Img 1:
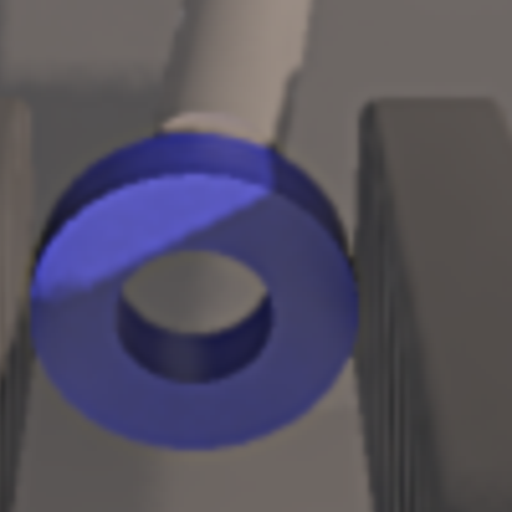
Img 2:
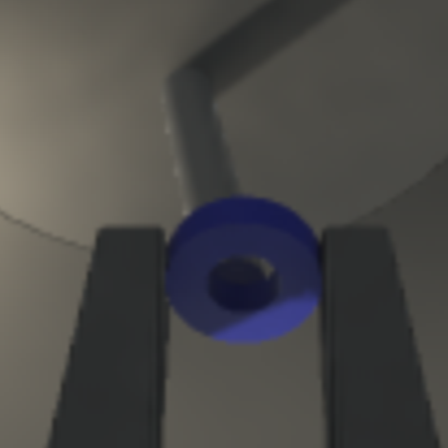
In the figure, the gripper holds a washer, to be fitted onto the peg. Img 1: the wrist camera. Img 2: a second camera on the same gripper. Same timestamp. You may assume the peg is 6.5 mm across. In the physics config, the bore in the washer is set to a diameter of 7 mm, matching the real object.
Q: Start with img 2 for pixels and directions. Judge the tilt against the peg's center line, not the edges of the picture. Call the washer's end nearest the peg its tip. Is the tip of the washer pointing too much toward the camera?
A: Yes

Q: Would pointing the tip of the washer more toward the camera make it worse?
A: Yes

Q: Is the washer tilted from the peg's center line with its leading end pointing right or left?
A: right

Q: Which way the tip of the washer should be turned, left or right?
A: It should be turned to the left.

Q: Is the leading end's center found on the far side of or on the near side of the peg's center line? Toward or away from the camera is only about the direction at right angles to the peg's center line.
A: near side

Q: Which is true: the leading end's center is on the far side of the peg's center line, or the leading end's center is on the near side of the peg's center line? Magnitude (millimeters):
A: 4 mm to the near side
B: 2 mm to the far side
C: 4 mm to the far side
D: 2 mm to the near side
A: A

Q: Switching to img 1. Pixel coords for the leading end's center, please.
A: (194, 269)

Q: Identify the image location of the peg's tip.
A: (212, 169)

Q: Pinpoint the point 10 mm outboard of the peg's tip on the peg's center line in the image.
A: (182, 311)

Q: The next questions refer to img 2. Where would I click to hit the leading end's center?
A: (243, 255)

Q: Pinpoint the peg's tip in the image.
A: (235, 287)

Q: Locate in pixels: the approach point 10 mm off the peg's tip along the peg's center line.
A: (248, 341)

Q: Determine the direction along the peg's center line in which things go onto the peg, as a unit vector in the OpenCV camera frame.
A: [-0.13, -0.42, 0.90]

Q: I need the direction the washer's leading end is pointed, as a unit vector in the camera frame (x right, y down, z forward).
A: [0.00, -0.57, 0.82]

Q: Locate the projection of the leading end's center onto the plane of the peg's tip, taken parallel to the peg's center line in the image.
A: (241, 246)

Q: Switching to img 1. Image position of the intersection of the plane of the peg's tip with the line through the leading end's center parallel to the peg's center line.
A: (199, 245)
